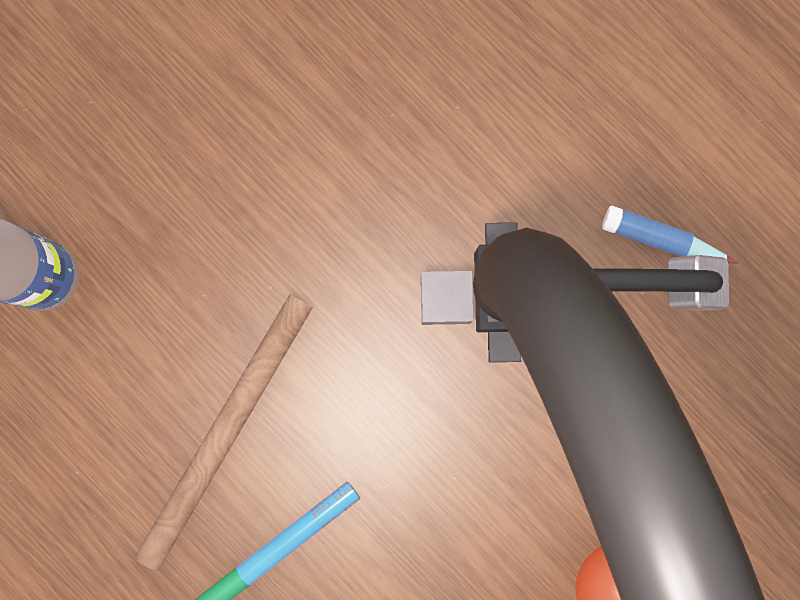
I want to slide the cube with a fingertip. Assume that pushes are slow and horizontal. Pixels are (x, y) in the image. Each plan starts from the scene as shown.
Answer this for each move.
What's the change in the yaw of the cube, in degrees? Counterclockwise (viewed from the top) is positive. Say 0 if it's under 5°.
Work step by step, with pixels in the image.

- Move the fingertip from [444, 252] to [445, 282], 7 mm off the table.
Center of mass: [446, 298]
The line of the push goes through the center of mass.
That leaves almost no lever to turn it.
Answer: 0

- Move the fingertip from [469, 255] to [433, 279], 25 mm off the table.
Center of mass: [446, 298]
Looking along the push, its line passes 16 mm right of the center of mass.
Pushing on the right turns it counterclockwise.
Answer: 15

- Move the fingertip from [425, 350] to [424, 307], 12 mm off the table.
Center of mass: [446, 298]
Looking along the push, its line passes 16 mm left of the center of mass.
Pushing on the left turns it clockwise.
Answer: -39
